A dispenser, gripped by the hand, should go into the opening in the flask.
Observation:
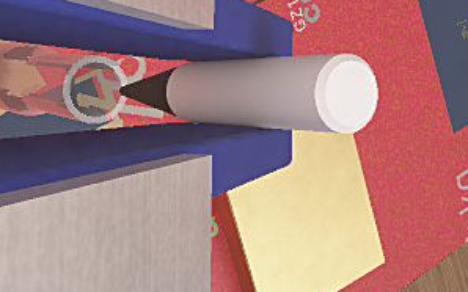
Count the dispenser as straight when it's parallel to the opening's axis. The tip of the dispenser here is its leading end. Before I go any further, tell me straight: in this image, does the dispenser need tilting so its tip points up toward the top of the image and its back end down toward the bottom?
Yes
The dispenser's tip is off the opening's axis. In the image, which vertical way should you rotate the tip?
Up
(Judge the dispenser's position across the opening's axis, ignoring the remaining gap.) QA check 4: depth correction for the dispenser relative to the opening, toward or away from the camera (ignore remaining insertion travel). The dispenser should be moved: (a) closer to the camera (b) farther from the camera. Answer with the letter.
a
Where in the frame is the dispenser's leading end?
(124, 90)
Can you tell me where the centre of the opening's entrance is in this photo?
(96, 89)
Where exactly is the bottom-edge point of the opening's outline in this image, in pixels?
(91, 116)
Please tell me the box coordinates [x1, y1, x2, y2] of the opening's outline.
[69, 62, 121, 116]
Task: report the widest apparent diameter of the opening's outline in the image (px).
55
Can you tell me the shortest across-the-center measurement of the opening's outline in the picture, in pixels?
51
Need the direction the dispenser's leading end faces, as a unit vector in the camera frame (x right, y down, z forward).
[-0.56, 0.00, 0.83]
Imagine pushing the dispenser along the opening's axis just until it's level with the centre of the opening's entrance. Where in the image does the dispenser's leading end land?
(111, 89)
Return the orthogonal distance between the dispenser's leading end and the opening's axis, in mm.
3.6
